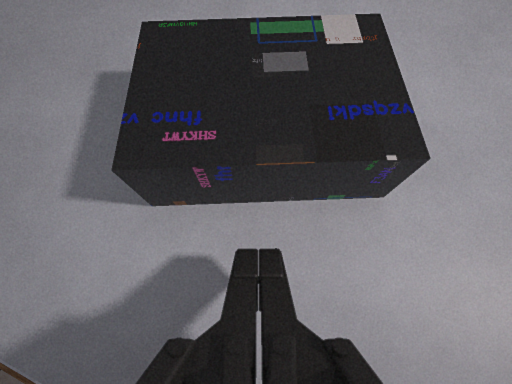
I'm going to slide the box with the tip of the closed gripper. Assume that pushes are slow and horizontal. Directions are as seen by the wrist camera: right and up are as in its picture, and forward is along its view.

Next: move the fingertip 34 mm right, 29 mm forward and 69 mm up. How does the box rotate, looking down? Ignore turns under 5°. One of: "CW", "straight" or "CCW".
CCW
